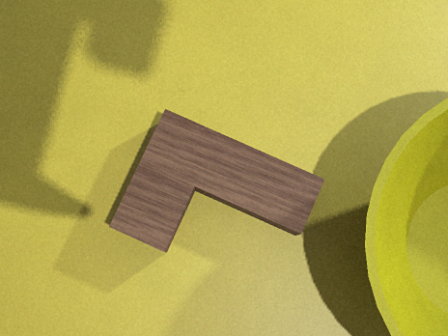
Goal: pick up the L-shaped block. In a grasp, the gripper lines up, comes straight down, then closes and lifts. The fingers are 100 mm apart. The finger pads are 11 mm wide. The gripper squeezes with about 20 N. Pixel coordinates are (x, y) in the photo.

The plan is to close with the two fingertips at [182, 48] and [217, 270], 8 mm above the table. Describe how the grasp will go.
It's held firmly, and lifts cleanly.
